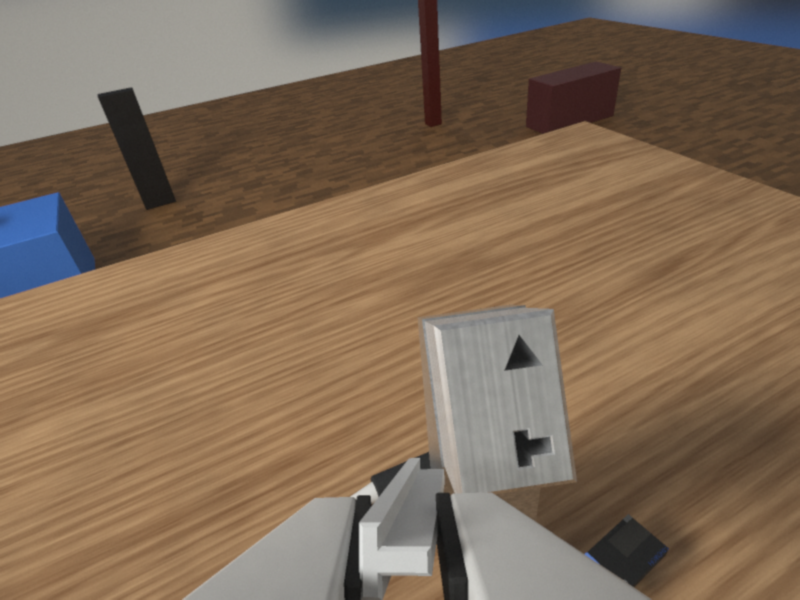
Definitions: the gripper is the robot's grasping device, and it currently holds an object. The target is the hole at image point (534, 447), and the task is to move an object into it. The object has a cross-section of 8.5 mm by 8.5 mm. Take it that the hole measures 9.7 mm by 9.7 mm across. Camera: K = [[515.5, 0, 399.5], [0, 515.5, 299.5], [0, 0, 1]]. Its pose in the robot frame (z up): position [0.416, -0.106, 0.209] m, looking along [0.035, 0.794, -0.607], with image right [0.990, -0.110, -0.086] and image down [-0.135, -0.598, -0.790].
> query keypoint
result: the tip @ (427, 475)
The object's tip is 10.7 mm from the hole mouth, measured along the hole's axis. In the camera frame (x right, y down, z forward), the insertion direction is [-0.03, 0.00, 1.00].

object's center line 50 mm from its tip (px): (409, 523)
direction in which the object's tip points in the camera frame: [0.11, 0.19, 0.98]
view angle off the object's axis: 8.6°
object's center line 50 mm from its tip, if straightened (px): (456, 588)
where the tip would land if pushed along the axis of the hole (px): (423, 462)
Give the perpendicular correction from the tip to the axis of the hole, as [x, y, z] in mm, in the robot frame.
[30.1, -0.3, -0.4]
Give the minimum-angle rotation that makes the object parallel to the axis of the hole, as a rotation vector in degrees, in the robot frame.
[12, 4, 5]
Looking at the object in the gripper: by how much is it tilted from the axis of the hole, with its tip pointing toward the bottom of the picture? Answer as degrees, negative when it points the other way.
+10.6
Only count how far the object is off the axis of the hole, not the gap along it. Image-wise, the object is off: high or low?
Low
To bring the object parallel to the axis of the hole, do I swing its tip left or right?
left
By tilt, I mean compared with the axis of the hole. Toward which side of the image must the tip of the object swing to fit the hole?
Left
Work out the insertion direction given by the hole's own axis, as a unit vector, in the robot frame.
[0.00, 0.80, -0.61]
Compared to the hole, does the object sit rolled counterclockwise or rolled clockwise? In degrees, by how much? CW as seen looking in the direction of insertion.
clockwise, 6.0°
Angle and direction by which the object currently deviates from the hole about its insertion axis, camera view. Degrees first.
6.0° clockwise
